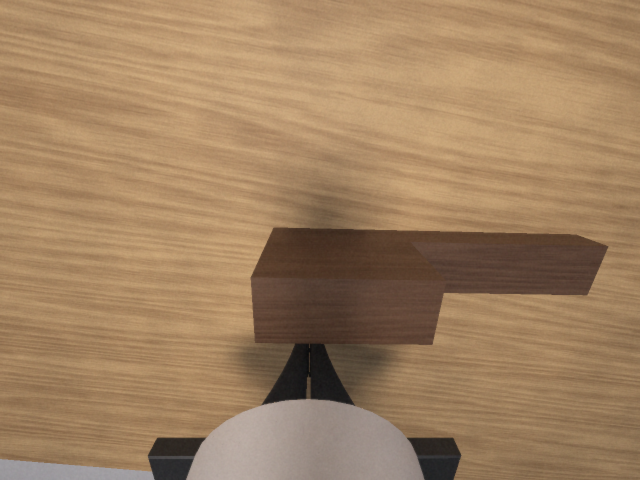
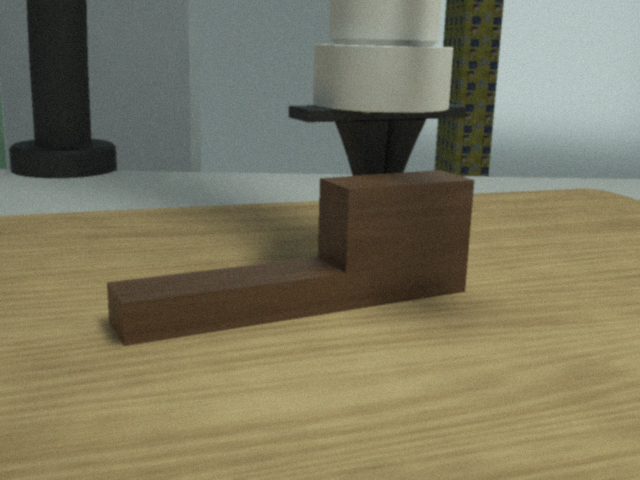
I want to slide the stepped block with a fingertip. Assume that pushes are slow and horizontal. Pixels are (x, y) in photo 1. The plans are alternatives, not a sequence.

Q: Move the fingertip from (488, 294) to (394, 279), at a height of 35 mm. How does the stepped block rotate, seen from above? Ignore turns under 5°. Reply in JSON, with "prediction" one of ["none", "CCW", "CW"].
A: {"prediction": "none"}

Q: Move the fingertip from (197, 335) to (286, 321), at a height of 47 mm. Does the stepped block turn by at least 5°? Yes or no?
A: No

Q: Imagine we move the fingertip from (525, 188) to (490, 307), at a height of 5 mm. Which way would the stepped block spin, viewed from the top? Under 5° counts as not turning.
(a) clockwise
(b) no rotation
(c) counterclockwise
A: a

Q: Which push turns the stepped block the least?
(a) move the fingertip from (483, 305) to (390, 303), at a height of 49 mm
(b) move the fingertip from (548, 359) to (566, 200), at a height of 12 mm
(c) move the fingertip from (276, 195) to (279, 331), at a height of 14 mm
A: (a)

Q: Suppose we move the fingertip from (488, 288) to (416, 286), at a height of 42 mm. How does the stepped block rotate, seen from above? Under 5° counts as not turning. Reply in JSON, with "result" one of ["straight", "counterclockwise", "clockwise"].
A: {"result": "straight"}

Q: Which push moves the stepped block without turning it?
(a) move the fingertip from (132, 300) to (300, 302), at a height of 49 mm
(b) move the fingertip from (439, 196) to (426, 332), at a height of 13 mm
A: (a)

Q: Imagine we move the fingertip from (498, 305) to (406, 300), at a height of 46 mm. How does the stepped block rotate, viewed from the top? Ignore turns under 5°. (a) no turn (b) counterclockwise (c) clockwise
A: a

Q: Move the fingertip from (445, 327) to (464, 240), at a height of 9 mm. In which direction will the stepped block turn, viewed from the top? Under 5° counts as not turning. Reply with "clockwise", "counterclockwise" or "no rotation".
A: counterclockwise

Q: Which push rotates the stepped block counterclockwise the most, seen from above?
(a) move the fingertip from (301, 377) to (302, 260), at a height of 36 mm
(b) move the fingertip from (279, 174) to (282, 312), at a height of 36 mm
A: (b)
